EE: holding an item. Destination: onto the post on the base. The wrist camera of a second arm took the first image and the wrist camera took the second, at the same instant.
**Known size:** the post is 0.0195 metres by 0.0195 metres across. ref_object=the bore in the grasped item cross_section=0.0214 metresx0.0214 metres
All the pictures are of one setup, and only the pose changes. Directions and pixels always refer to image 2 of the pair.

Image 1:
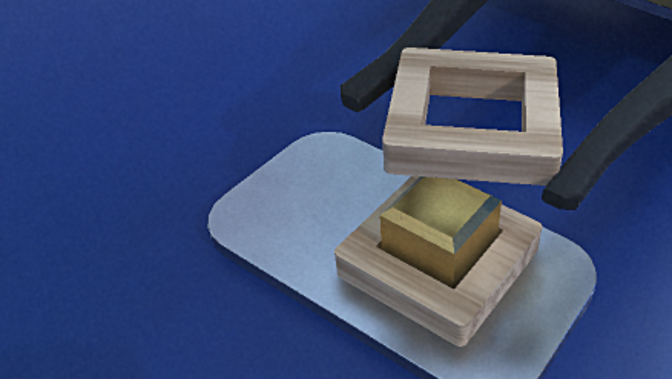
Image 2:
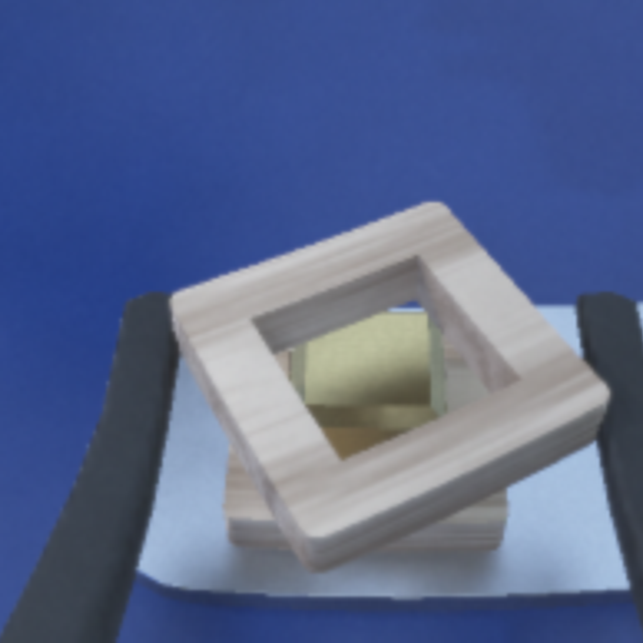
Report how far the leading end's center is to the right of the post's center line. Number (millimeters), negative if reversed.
1.7
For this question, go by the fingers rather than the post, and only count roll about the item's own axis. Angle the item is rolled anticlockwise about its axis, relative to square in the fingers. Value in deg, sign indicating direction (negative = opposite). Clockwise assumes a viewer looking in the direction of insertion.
29
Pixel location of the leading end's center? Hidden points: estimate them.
[381, 394]
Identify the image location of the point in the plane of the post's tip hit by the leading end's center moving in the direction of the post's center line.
[379, 448]
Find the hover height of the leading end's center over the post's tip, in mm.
11.1

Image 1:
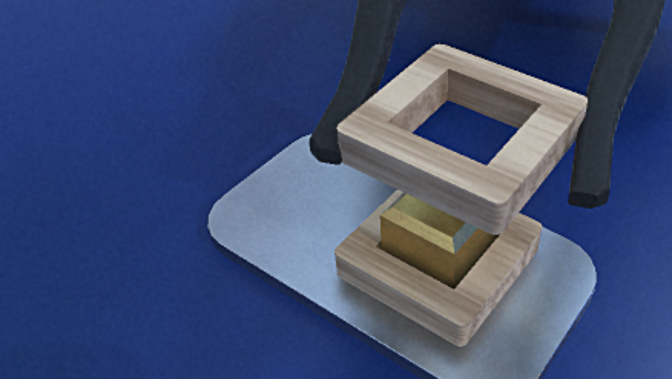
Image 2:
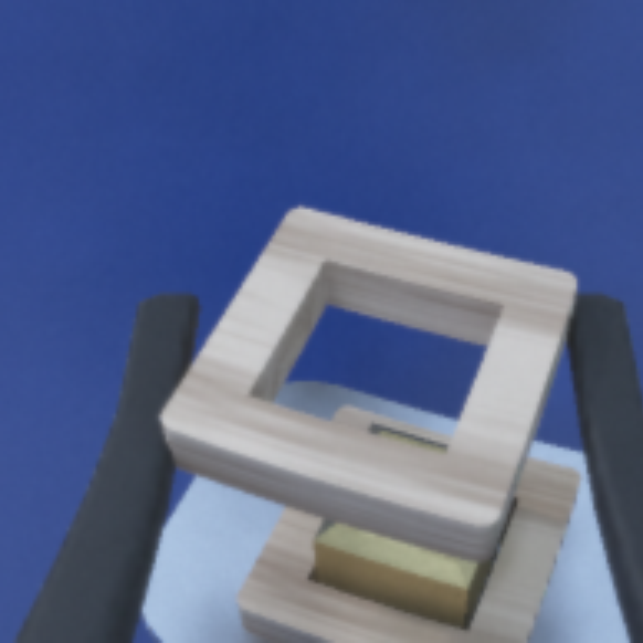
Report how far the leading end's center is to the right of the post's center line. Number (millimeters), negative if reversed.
-4.5
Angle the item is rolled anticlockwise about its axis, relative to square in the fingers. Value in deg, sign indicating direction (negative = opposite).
-20
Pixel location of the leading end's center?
[380, 394]
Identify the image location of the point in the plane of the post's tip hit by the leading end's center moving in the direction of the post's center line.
[381, 480]
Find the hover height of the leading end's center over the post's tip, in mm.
18.8

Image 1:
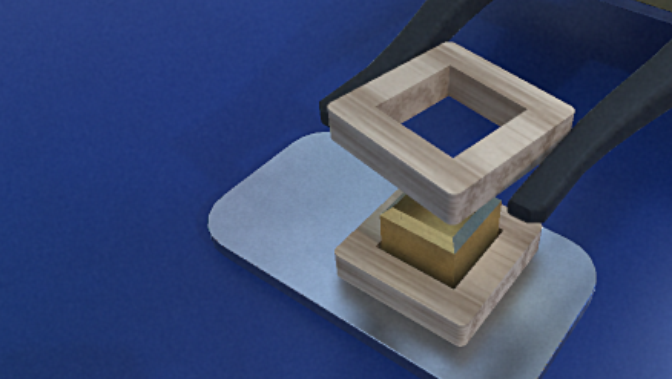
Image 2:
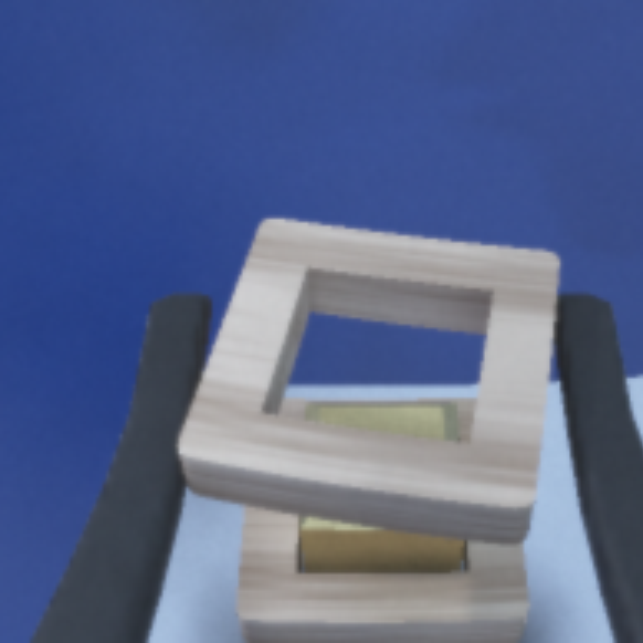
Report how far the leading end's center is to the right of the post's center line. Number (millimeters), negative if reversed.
0.1
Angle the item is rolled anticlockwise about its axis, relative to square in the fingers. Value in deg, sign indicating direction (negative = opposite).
-10
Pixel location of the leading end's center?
[382, 394]
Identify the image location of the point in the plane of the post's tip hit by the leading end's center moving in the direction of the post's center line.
[382, 470]
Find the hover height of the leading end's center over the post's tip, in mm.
16.1
